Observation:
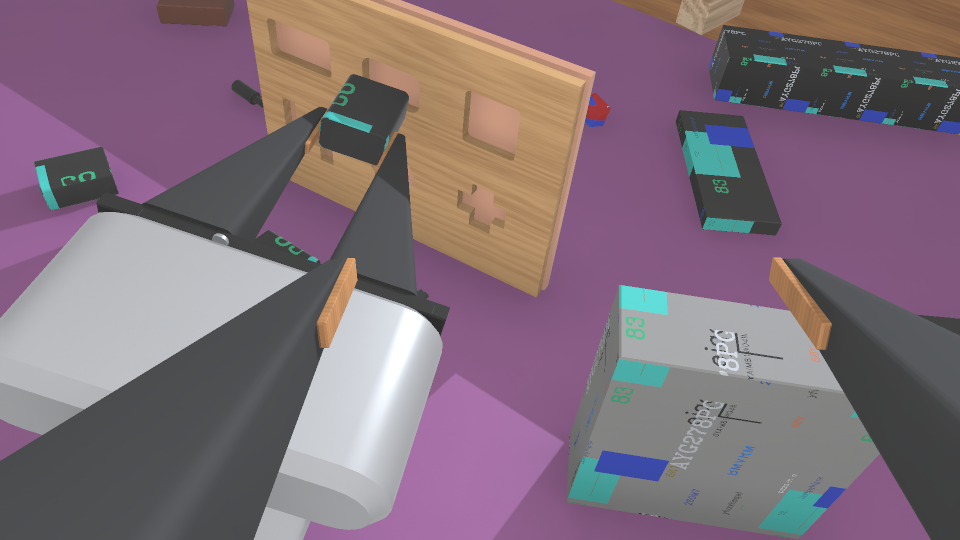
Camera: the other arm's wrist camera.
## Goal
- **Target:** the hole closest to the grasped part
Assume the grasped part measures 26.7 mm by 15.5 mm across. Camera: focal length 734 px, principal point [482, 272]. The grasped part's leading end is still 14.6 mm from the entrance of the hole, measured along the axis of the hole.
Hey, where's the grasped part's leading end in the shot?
[377, 97]
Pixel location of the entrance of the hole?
[390, 85]
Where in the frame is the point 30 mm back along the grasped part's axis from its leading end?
[354, 138]
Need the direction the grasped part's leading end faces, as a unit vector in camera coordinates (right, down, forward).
[0.21, -0.70, 0.68]
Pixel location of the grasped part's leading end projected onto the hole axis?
[370, 100]
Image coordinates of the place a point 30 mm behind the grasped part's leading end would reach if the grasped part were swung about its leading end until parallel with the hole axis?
[333, 131]
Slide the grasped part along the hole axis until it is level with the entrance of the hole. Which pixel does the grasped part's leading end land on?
[397, 82]
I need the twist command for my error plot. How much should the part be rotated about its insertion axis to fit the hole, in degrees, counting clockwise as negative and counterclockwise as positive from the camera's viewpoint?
9°
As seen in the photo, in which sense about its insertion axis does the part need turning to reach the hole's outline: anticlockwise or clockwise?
anticlockwise
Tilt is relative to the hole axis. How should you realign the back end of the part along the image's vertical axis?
Tilt it up
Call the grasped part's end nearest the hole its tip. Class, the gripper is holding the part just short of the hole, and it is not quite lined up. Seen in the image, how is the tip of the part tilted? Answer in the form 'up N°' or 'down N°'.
up 13°
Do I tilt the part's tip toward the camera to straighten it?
Yes.
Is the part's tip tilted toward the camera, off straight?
No.
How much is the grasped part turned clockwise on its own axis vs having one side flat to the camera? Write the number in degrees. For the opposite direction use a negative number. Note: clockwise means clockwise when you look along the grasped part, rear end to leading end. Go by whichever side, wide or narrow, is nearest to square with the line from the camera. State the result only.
-16
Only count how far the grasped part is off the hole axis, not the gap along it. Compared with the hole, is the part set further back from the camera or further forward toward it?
Further forward
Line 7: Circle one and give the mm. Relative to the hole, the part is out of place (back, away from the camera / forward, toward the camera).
Forward, toward the camera, 5 mm
